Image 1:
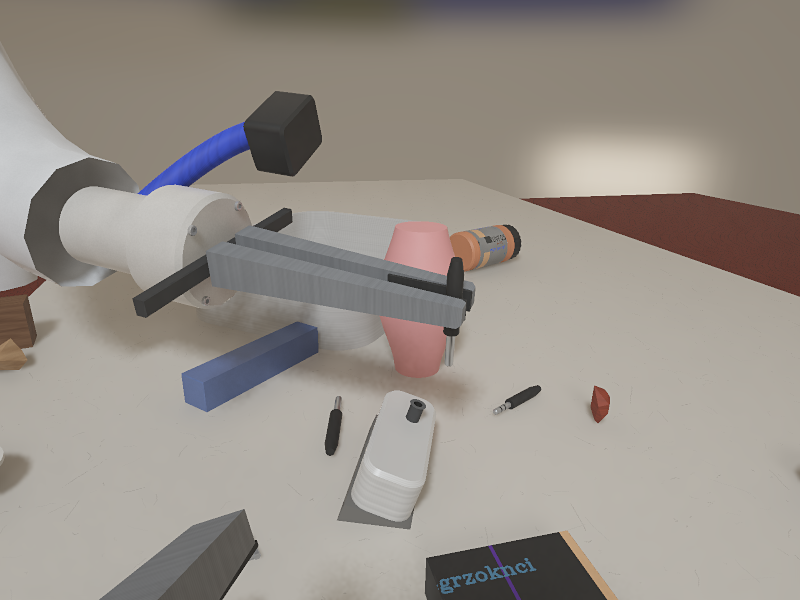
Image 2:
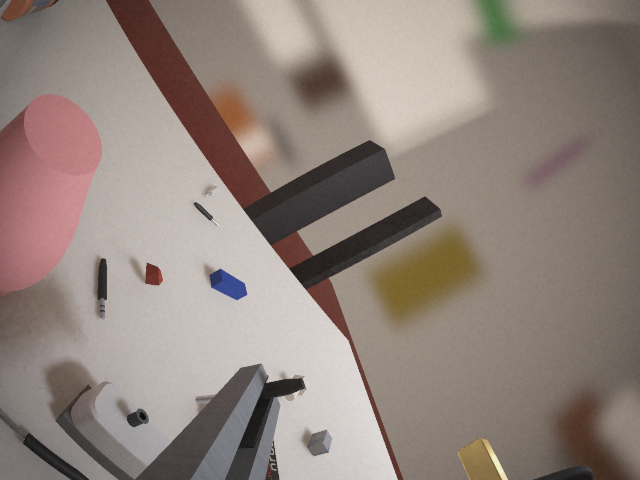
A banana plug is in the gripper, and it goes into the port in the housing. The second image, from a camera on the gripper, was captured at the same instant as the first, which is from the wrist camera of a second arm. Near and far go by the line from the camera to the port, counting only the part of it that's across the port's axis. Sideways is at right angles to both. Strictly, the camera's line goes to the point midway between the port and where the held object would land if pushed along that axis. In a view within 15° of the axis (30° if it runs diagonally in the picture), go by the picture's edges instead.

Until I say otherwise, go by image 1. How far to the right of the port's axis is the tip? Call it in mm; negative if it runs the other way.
6.3
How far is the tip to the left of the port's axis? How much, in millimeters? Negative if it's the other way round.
-6.3
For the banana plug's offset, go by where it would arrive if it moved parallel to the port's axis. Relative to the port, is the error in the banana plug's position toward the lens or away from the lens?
Toward the lens
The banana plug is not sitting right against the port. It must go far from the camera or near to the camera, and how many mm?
Far from the camera, by 7.3 mm.
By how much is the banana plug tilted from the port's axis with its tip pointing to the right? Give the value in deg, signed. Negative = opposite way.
14
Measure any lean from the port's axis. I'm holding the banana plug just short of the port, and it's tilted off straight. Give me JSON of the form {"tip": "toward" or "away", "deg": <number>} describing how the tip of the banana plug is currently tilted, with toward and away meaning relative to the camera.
{"tip": "away", "deg": 12}
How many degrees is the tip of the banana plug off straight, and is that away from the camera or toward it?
12°, away from the camera
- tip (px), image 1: (448, 364)
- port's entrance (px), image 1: (418, 404)
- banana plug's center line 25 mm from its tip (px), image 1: (452, 318)
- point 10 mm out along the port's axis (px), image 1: (424, 387)
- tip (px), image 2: (196, 400)
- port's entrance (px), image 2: (142, 416)
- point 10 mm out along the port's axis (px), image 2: (155, 410)
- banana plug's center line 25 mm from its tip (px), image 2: (241, 395)
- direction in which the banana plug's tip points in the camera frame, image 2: [-0.95, 0.31, 0.03]
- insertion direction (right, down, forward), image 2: [-0.83, 0.51, -0.21]
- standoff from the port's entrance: 29.9 mm
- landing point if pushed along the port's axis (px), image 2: (155, 419)
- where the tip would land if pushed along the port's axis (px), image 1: (427, 416)
